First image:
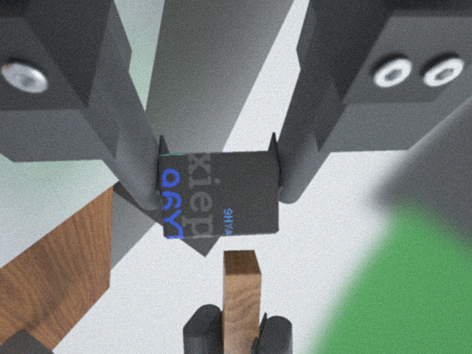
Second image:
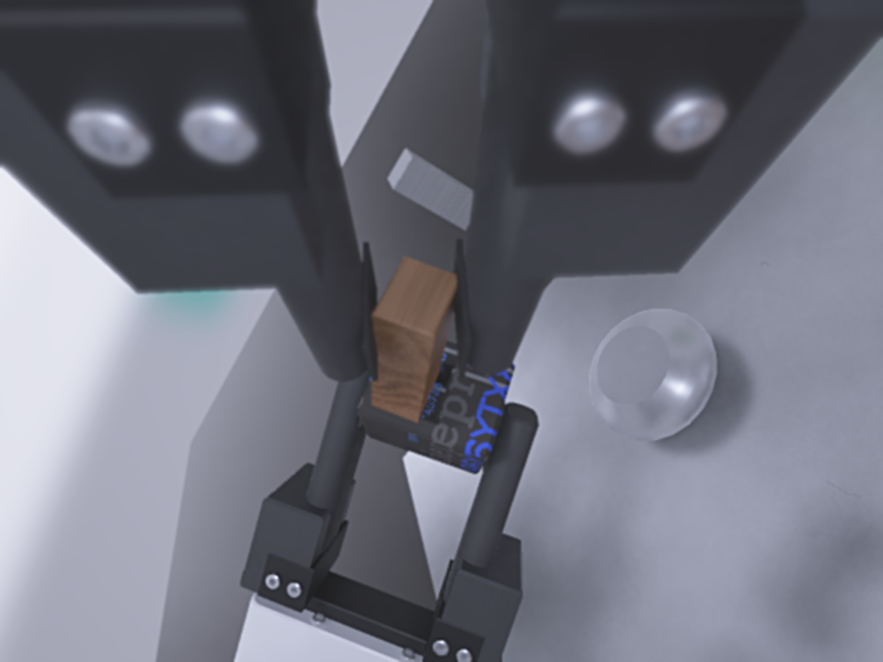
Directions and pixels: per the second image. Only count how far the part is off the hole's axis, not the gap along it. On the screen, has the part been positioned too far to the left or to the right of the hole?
It has been positioned too far to the left.

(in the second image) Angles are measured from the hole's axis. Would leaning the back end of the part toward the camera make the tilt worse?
No

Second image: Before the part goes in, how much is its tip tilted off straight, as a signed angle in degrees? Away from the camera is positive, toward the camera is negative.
-8°

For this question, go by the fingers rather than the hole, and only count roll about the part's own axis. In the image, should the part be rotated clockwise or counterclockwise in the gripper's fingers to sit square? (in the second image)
counterclockwise

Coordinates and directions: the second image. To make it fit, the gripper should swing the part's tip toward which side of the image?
Right

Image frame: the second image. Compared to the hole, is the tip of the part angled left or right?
Left.

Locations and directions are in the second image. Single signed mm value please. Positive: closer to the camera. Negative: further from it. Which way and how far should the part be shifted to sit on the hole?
-6

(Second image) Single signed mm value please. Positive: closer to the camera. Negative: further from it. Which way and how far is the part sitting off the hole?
6
